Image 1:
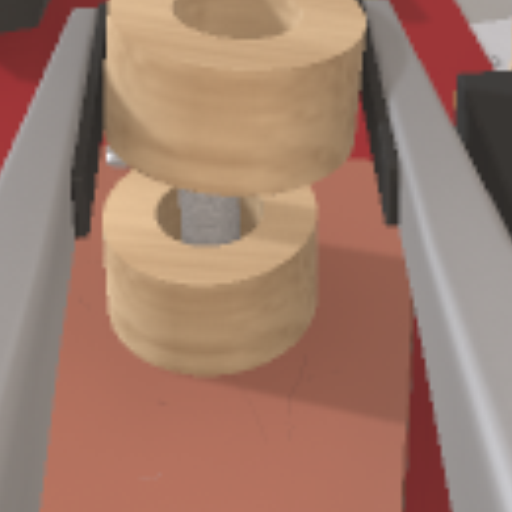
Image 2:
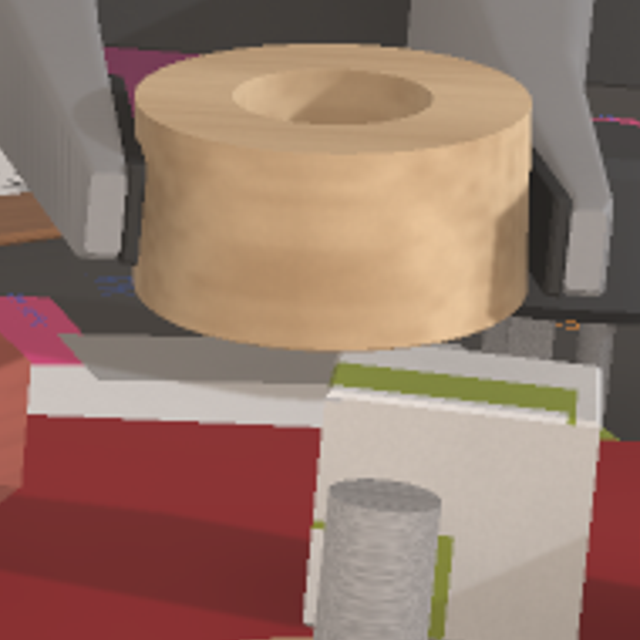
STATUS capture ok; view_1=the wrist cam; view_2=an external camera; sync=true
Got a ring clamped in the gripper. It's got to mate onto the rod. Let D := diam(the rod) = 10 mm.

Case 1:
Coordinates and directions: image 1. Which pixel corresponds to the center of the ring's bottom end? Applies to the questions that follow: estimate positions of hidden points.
(229, 127)
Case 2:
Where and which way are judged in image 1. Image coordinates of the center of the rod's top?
(206, 112)
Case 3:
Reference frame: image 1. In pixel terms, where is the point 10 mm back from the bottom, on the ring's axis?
(233, 64)
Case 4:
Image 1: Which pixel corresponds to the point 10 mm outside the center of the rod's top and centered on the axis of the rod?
(204, 60)
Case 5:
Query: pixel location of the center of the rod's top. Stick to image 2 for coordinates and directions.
(385, 495)
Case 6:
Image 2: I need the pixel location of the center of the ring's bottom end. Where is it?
(329, 286)
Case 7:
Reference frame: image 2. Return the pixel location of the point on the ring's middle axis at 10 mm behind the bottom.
(331, 183)
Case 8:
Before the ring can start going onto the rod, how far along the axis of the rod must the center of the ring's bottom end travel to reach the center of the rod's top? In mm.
12.9 mm
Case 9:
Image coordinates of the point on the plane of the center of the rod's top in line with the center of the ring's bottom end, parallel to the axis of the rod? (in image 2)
(316, 420)
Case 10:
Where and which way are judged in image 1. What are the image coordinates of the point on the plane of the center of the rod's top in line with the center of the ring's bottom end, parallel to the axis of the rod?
(231, 201)
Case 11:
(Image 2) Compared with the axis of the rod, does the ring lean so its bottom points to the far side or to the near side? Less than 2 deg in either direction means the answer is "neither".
Far side
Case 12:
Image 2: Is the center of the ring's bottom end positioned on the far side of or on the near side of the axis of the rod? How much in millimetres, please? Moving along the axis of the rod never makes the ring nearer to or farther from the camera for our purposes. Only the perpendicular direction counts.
22.3 mm to the far side
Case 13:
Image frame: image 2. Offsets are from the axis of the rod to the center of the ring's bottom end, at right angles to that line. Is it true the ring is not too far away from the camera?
No
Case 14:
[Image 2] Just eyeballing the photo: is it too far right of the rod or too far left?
It's too far left.
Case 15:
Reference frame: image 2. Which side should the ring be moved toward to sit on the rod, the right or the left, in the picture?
right
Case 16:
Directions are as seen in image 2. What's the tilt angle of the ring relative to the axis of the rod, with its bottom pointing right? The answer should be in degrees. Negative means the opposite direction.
4.5
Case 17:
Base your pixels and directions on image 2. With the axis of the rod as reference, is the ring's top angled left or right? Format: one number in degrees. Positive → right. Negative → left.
-4.5
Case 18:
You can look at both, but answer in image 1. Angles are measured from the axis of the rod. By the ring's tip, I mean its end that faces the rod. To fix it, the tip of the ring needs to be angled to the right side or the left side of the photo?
It needs to be angled to the right side.
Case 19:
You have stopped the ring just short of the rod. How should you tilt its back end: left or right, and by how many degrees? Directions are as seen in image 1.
Left, 5.3°
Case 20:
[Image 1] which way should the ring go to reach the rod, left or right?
left
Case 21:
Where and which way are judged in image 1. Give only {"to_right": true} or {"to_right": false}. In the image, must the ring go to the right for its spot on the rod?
{"to_right": false}
